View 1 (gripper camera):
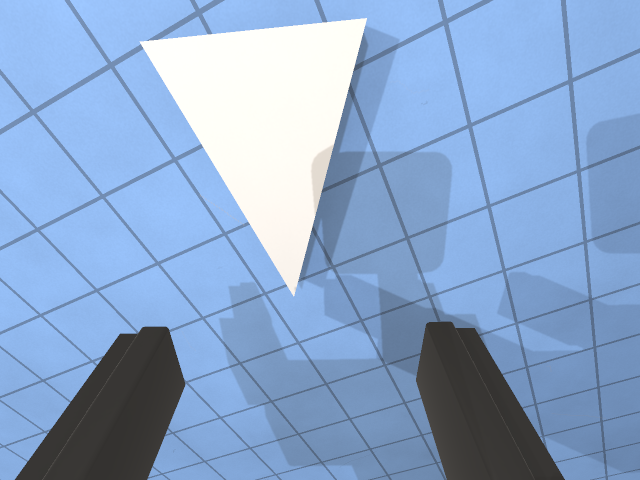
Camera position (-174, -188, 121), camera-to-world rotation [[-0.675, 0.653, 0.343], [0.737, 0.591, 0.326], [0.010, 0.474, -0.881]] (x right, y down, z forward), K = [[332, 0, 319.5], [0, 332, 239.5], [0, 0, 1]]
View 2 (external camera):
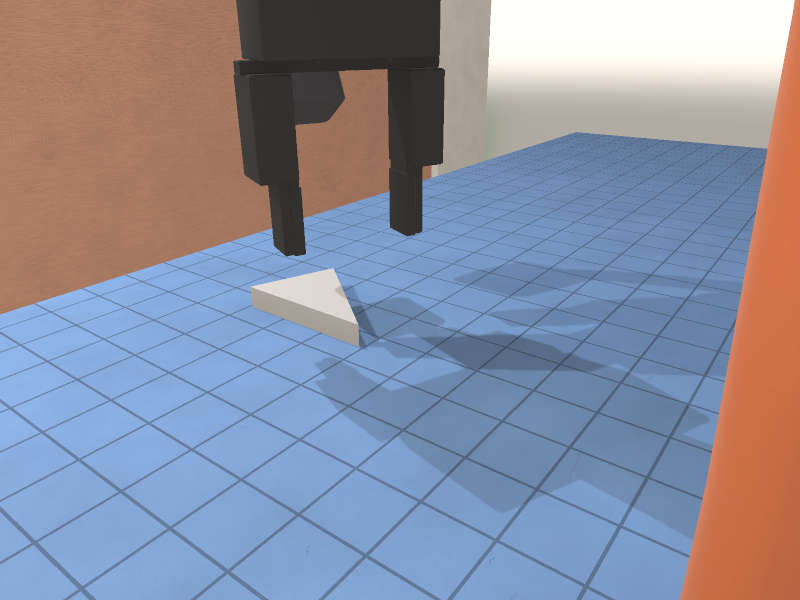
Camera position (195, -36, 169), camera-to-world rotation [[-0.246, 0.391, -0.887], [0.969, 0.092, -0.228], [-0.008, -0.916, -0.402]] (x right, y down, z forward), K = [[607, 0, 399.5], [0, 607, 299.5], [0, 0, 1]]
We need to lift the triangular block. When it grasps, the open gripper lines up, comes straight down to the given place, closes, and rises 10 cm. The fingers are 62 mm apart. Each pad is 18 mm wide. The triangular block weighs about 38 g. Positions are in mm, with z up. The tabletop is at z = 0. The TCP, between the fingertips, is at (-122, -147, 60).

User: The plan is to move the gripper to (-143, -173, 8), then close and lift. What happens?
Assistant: It's held firmly, and lifts cleanly.

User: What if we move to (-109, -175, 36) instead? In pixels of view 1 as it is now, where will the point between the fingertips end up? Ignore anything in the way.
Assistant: (207, 270)

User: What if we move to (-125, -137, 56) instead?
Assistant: (334, 355)

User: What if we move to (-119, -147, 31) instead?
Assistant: (298, 291)

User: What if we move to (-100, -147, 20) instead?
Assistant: (266, 304)
